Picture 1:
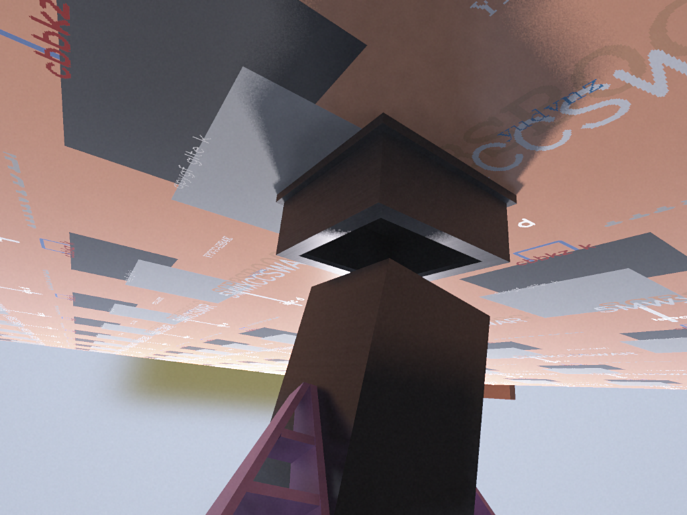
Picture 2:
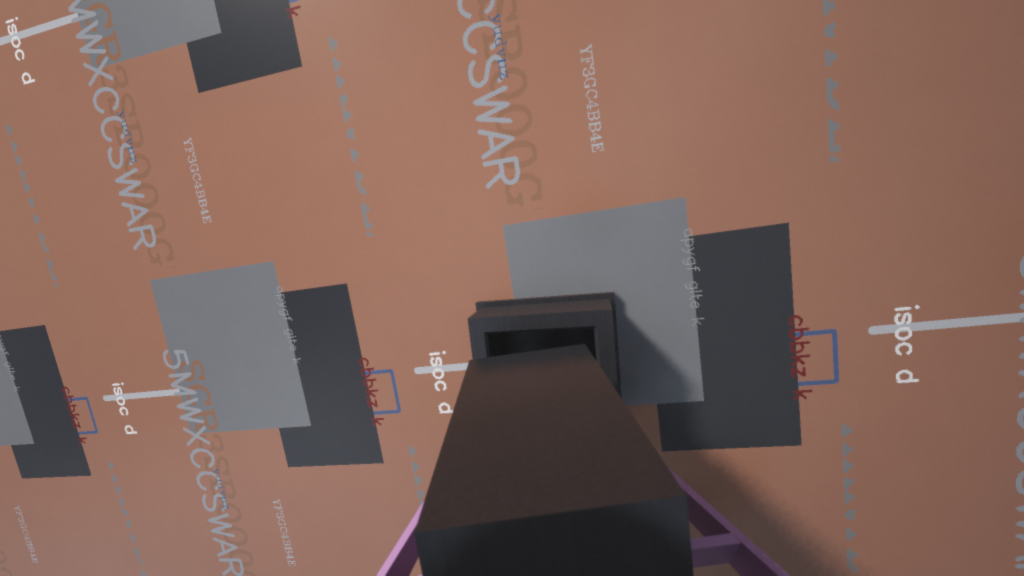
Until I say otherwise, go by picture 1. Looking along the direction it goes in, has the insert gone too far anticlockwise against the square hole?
Yes

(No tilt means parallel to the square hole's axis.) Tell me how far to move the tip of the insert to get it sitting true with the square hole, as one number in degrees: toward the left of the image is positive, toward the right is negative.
8.1°

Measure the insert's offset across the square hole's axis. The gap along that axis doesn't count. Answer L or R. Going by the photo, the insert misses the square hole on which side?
R

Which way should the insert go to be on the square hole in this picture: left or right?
left

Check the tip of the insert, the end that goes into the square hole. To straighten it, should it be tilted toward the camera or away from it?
Toward the camera

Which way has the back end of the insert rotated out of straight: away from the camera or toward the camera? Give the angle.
Toward the camera, 7.0°

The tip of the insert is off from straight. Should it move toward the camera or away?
toward
